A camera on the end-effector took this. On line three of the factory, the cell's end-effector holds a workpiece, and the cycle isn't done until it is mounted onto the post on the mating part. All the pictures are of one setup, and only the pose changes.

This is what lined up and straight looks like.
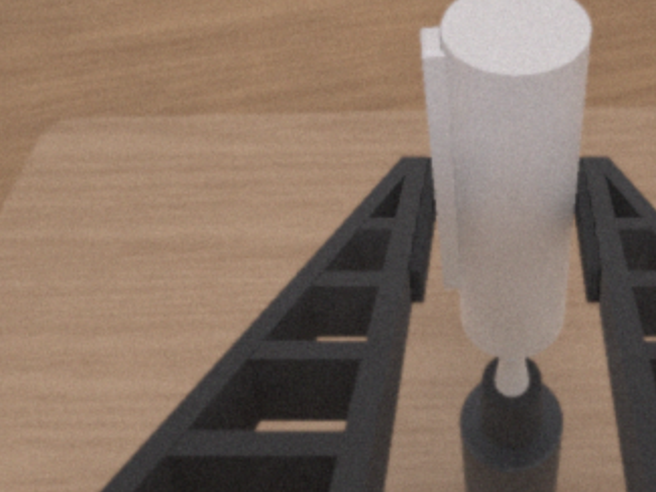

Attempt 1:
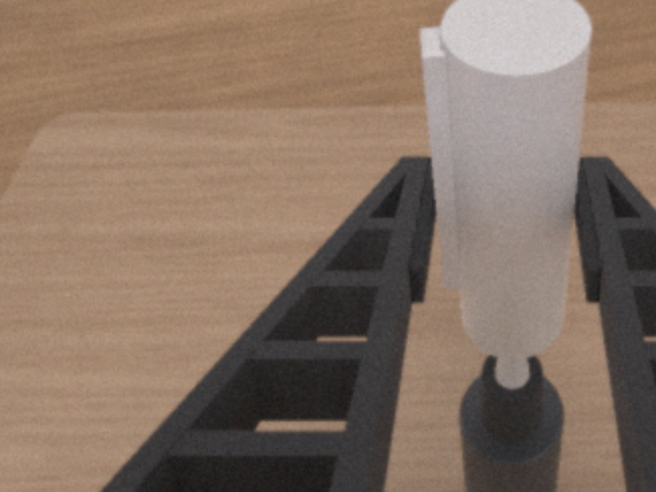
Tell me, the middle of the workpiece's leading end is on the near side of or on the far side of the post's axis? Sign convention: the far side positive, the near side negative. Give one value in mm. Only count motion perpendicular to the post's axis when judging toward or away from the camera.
0
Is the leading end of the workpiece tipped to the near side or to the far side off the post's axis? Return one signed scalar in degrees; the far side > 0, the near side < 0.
0
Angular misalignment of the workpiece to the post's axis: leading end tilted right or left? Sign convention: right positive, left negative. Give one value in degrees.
0
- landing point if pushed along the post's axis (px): [512, 343]

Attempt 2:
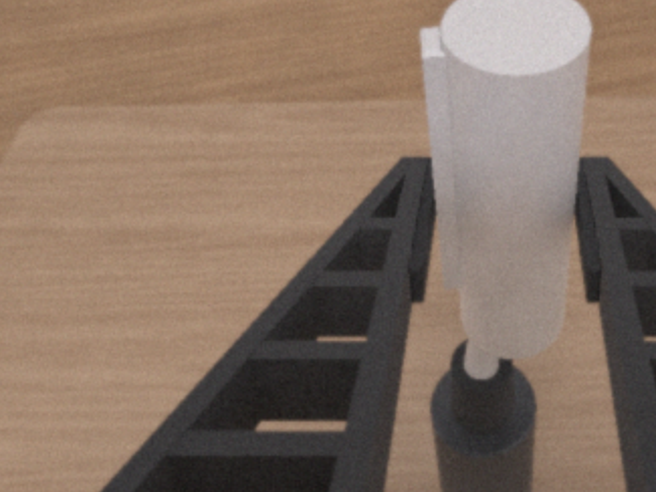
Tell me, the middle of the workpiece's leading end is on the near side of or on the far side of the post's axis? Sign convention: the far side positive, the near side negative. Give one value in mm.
0
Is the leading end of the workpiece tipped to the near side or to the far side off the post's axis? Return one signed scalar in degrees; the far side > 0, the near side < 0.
0
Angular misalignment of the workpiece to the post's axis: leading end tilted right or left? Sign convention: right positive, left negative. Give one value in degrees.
0
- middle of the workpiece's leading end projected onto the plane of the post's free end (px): [512, 333]

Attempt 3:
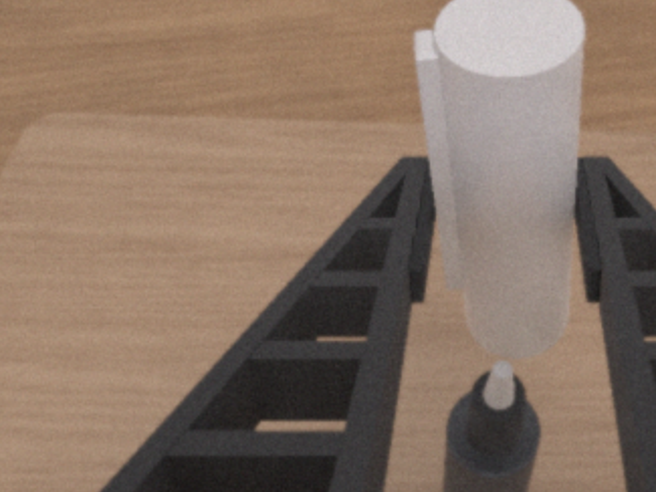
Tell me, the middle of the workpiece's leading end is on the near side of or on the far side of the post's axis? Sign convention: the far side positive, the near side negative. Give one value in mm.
-5
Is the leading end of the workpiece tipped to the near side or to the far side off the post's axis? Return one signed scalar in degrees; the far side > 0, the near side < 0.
1
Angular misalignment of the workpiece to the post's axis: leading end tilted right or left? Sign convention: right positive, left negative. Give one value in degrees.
6
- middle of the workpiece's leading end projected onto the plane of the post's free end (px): [504, 395]

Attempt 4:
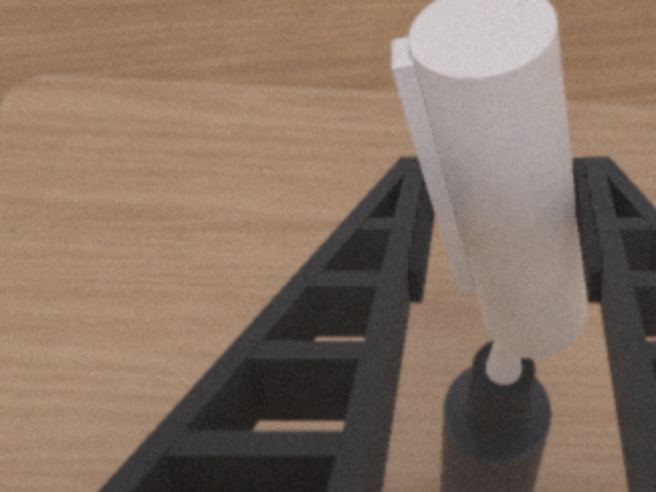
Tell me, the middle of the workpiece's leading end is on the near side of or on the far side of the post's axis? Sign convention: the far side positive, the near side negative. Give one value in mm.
3
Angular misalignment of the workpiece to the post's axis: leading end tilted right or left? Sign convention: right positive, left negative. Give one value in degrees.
11
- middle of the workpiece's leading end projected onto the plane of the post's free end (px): [532, 327]

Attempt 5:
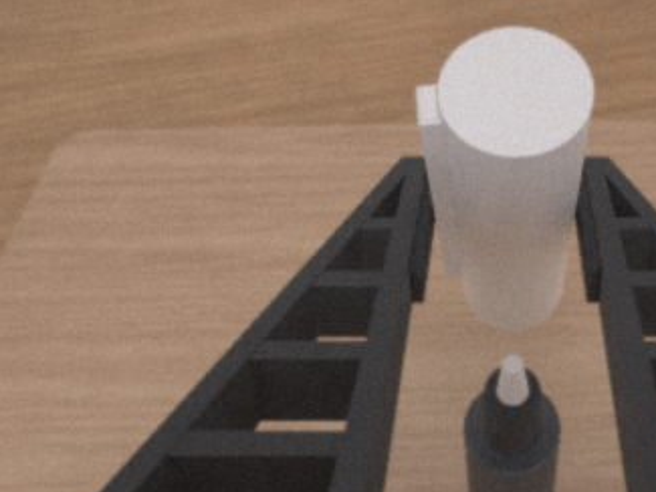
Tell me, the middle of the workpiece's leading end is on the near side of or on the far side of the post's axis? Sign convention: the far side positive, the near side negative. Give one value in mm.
3
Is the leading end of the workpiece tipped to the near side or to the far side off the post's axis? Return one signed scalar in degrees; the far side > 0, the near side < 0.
14
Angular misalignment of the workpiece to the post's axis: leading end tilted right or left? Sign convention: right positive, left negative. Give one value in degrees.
0
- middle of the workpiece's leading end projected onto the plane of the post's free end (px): [512, 349]

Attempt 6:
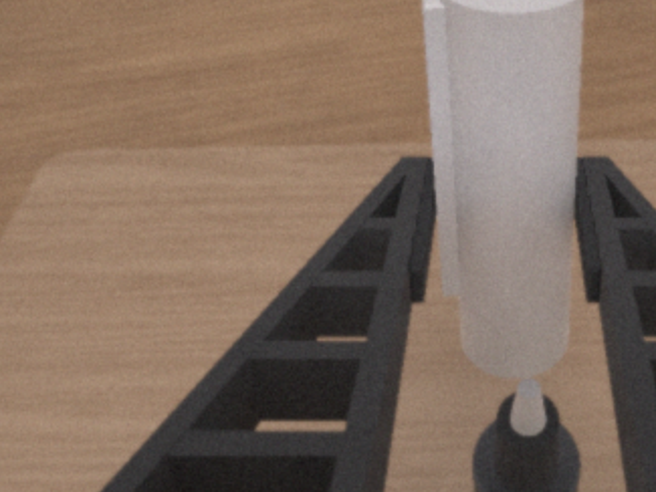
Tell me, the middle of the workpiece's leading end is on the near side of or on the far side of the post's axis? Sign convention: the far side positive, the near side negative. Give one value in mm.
1
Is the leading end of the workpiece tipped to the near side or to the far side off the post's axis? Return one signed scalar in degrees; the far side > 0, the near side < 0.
-10
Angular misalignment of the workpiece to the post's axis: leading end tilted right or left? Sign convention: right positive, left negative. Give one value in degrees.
1
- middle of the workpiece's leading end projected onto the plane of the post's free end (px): [514, 380]

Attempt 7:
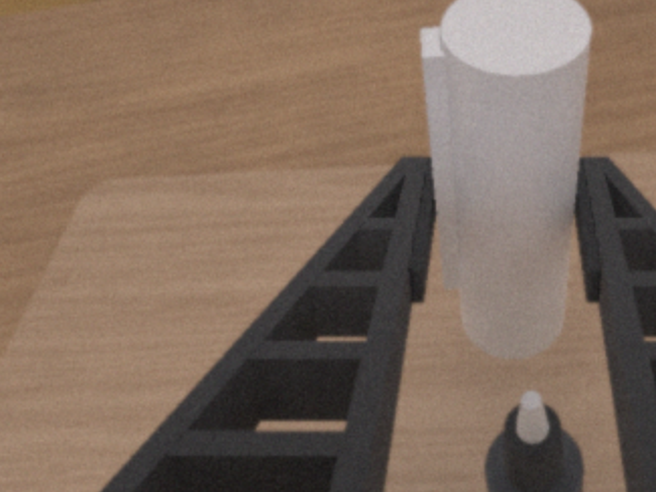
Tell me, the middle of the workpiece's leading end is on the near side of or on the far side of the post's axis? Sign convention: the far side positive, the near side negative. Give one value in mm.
1
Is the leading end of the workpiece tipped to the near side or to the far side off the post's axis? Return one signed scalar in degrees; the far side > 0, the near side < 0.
3
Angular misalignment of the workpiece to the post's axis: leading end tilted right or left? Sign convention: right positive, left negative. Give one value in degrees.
-2
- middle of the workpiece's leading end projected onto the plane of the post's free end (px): [518, 396]
